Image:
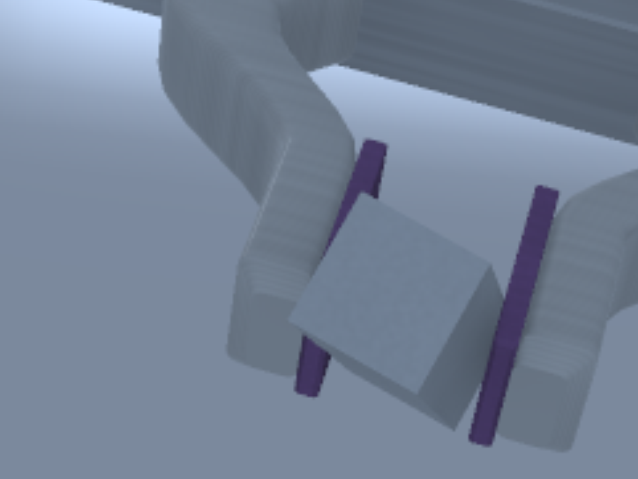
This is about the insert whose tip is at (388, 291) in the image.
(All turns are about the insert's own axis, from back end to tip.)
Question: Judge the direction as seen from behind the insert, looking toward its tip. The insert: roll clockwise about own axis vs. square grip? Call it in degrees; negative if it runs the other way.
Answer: -14
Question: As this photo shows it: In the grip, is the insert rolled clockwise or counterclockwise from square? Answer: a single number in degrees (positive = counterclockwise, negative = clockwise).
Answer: -14
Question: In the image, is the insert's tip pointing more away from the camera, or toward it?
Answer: toward
